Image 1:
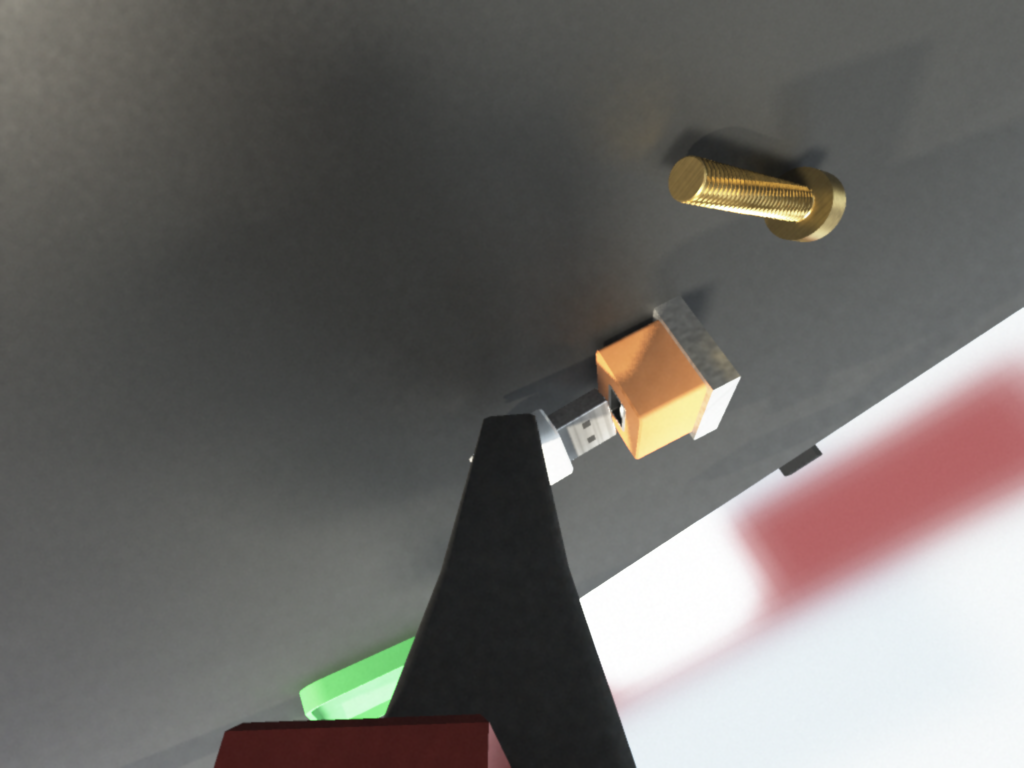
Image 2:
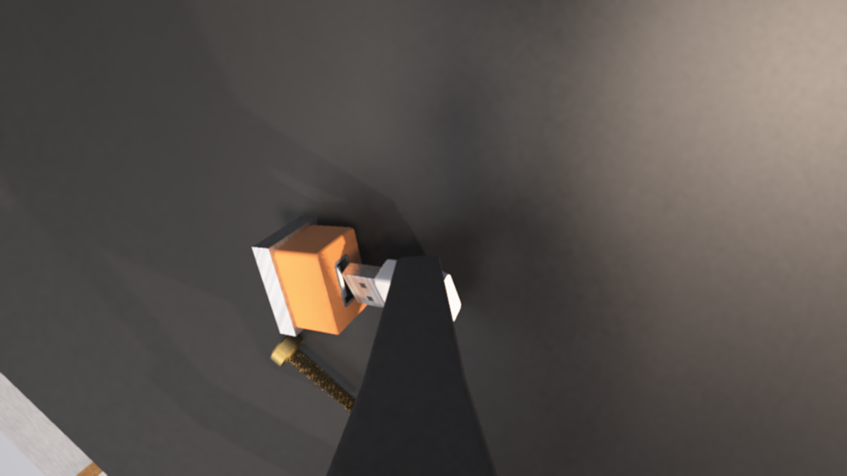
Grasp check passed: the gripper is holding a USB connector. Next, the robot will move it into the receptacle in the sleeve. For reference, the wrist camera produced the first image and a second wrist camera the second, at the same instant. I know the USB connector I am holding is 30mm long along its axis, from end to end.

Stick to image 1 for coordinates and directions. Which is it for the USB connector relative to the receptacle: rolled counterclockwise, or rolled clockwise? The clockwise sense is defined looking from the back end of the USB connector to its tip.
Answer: Counterclockwise

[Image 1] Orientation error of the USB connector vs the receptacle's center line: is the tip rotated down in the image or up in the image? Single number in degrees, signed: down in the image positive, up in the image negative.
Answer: -3

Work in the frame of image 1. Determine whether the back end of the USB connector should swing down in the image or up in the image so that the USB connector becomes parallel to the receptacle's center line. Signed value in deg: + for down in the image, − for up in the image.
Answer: -3

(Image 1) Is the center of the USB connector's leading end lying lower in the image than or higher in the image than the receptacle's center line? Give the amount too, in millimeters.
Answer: Higher, 1 mm

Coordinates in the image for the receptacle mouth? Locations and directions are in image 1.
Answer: (616, 408)

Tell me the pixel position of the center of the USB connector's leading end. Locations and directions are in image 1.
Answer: (606, 411)

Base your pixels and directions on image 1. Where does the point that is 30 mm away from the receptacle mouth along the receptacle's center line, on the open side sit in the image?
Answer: (489, 474)

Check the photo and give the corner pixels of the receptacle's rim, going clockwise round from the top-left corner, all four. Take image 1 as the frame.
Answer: (611, 387), (623, 407), (622, 428), (611, 410)

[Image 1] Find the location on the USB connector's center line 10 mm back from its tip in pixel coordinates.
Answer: (566, 435)

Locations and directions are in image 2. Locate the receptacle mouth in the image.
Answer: (346, 280)

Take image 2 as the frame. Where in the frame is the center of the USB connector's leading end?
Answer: (353, 283)

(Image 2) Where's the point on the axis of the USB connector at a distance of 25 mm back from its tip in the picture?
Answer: (433, 296)

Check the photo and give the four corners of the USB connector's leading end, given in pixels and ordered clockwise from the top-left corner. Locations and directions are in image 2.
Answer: (349, 262), (365, 291), (357, 303), (340, 274)

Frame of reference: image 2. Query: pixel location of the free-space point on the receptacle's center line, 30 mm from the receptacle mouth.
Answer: (445, 292)

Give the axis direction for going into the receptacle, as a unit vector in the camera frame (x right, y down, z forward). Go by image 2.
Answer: [-0.89, -0.06, 0.45]

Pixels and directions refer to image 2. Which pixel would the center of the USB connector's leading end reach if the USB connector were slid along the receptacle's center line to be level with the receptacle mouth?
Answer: (347, 282)

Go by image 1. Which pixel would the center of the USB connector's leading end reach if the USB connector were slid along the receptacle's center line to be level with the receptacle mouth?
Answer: (616, 406)

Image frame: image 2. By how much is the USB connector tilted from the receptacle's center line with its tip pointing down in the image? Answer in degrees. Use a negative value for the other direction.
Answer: -2

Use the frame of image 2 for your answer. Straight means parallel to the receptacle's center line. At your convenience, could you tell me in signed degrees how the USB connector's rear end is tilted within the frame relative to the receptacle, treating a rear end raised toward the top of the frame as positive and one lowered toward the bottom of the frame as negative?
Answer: -2°
